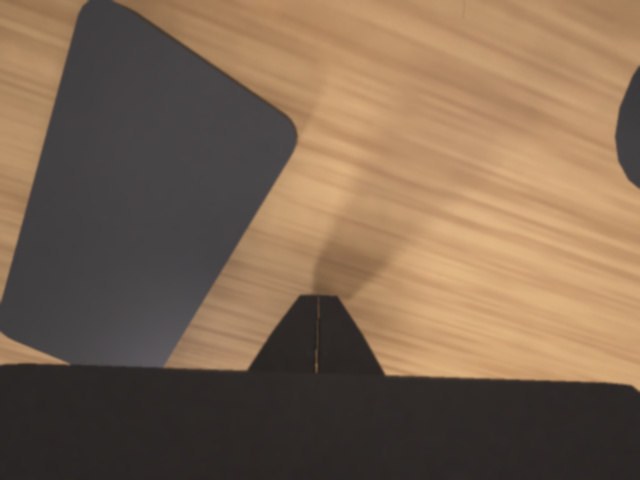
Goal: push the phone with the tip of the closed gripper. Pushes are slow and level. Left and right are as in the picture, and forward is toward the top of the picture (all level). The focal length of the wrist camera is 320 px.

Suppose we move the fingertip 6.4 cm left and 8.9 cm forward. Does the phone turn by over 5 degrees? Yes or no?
Yes

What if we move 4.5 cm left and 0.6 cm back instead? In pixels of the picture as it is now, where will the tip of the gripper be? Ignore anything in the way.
(213, 319)
